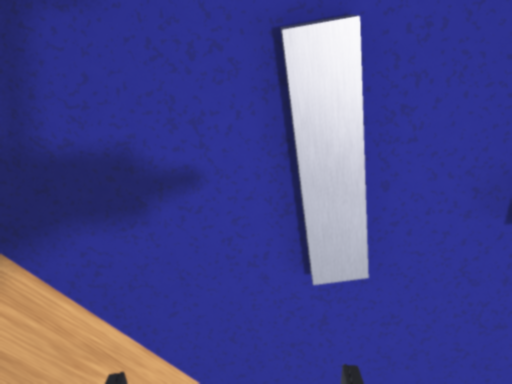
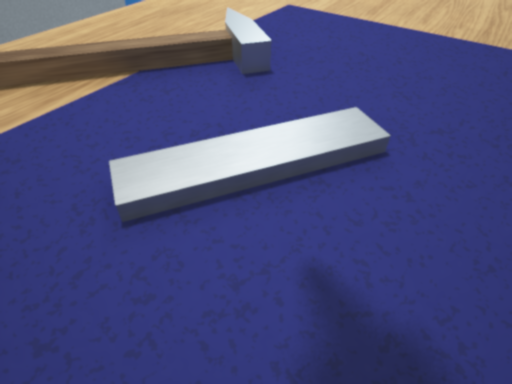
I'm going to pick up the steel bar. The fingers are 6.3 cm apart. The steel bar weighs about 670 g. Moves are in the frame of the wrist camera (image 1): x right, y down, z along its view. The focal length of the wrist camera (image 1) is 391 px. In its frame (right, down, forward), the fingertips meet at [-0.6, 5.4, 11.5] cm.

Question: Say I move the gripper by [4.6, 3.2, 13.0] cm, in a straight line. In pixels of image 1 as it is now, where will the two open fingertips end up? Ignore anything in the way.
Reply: [268, 331] and [369, 328]

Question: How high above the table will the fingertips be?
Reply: 5.2 cm

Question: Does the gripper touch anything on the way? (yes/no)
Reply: no

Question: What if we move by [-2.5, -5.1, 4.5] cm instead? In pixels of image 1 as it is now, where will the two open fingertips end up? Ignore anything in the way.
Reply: [102, 202] and [256, 196]

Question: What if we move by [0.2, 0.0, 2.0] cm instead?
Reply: [150, 352] and [333, 346]

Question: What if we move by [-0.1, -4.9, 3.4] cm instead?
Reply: [152, 210] and [317, 203]
